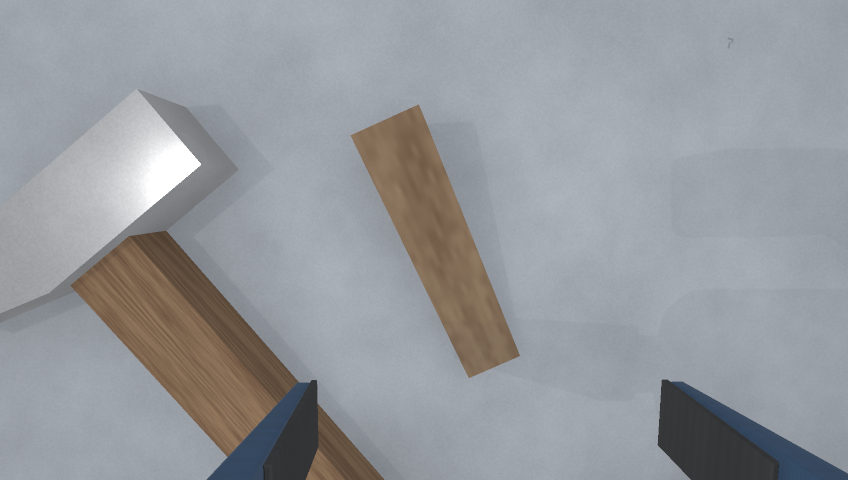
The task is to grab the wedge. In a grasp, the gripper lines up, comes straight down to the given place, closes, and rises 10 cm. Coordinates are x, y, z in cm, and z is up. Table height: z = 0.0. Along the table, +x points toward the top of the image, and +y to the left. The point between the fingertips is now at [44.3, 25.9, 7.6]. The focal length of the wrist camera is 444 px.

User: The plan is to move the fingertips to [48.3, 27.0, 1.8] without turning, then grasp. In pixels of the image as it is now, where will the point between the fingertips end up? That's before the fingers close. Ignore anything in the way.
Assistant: [431, 224]

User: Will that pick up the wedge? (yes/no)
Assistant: yes
